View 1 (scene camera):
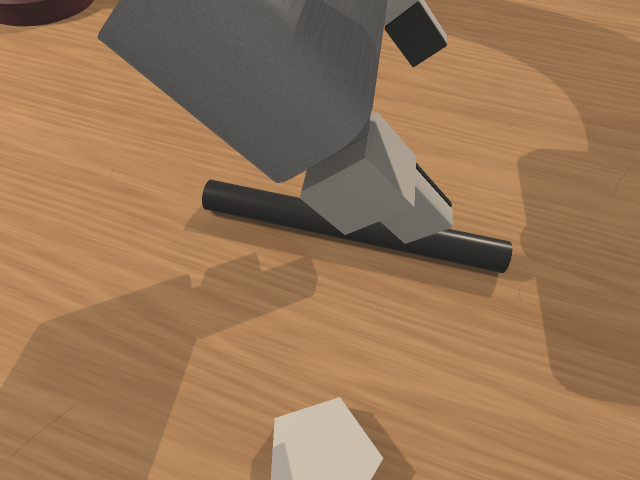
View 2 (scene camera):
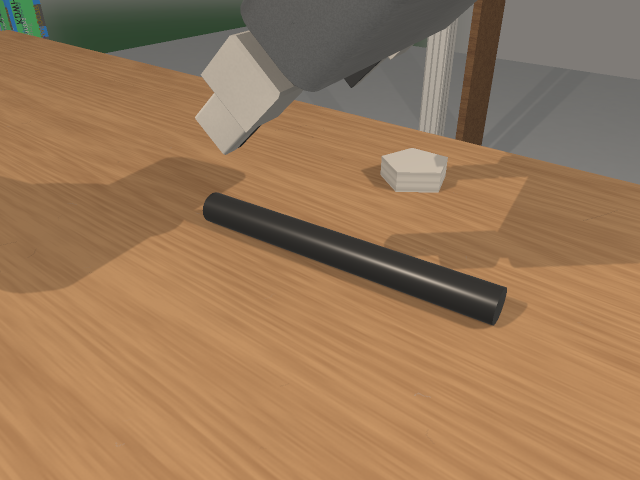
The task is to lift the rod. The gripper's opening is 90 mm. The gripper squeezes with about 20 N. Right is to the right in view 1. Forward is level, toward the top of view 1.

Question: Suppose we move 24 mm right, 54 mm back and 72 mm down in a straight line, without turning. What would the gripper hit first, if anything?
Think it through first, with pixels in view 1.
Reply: Path of the gripper's tip: (428, 122) to (459, 331)
Height above the table: 79 mm to 6 mm
After 79 mm, a finger hits the rod at (437, 227).
Answer: The rod
